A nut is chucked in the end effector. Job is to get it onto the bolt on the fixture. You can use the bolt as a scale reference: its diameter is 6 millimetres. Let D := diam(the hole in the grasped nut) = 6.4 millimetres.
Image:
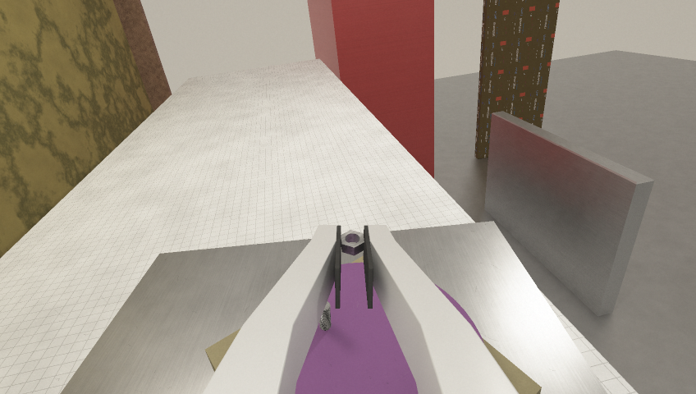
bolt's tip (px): (324, 305)
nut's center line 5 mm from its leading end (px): (352, 238)
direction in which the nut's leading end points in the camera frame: [0.00, 0.80, 0.60]
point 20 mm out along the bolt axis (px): (322, 277)
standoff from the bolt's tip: 37.8 mm
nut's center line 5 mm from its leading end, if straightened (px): (352, 238)
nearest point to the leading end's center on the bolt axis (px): (321, 250)
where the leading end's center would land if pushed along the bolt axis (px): (351, 301)

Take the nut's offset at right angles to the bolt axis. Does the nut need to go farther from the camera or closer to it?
Closer to the camera, by 1.5 mm.

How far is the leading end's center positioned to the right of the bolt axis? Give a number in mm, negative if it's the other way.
+13.4

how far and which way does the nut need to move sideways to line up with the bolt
13.4 mm left
